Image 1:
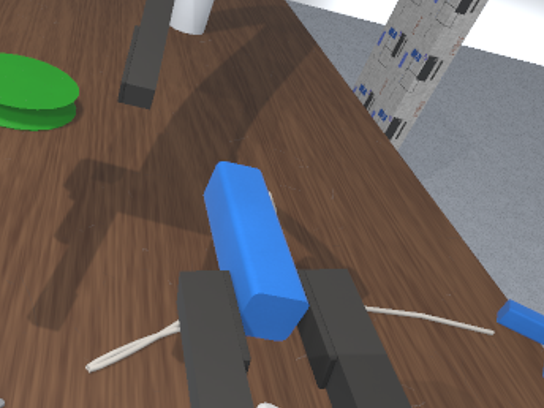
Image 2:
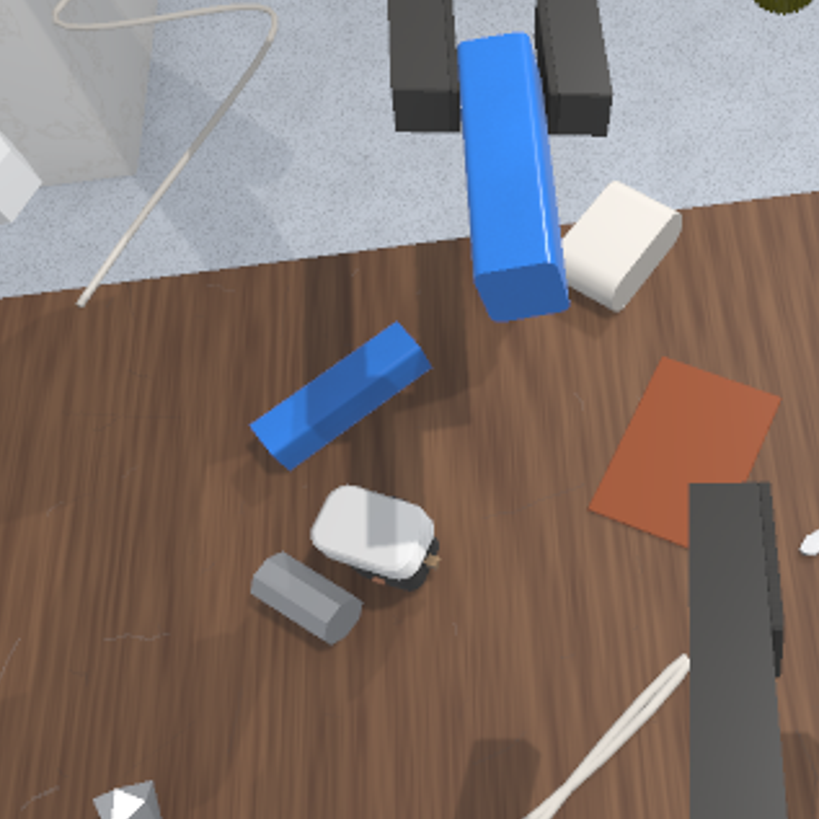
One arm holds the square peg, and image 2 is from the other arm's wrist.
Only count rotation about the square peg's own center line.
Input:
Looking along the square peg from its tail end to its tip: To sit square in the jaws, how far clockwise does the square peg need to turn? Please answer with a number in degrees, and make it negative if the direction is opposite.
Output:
-15
